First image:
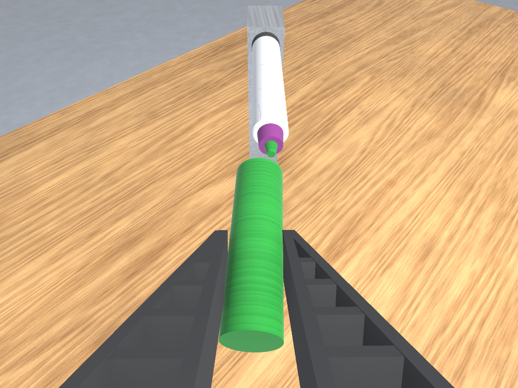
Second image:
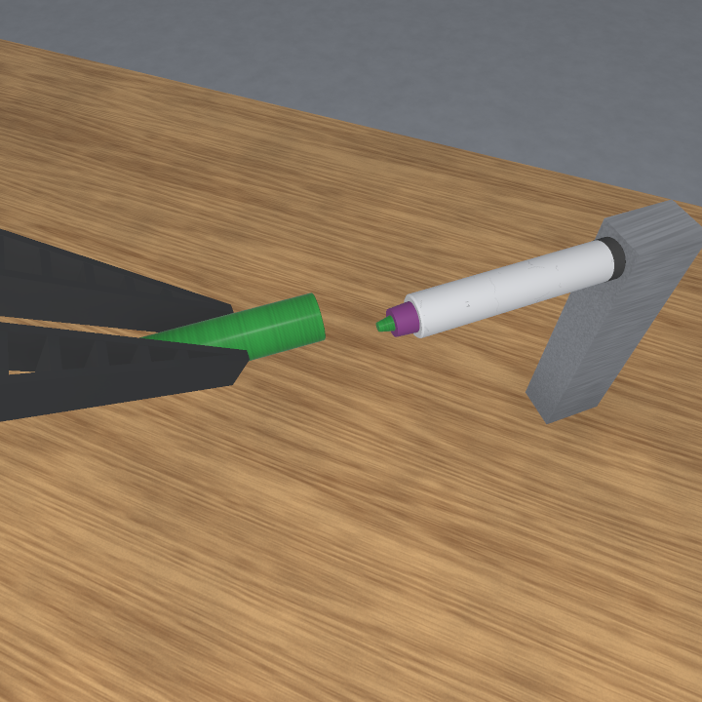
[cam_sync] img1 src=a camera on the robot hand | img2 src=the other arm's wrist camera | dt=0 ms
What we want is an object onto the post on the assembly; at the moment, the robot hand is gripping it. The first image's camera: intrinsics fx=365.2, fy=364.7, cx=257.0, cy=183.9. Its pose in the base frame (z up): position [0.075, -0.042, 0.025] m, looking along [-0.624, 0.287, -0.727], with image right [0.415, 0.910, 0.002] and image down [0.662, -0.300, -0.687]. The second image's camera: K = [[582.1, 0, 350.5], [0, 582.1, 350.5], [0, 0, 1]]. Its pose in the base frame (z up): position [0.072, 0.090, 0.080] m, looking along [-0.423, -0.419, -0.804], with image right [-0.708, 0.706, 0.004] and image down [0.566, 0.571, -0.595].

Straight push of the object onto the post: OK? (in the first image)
Not yet. Swing the object's back end 3 degrees to the right, pivoting on its leading end. Shift the object 4.6 mm to the right and 8.5 mm further from the camera. Then guide it straight on.
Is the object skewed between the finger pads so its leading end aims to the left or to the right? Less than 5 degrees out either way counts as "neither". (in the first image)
neither
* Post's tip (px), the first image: (271, 154)
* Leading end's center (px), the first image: (259, 173)
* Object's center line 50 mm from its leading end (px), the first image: (252, 314)
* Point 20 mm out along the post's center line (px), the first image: (273, 191)
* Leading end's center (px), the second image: (318, 316)
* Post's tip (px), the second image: (377, 327)
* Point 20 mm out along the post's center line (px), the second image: (322, 343)
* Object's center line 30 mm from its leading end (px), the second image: (228, 340)
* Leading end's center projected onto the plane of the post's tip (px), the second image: (373, 300)
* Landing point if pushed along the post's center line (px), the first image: (259, 138)
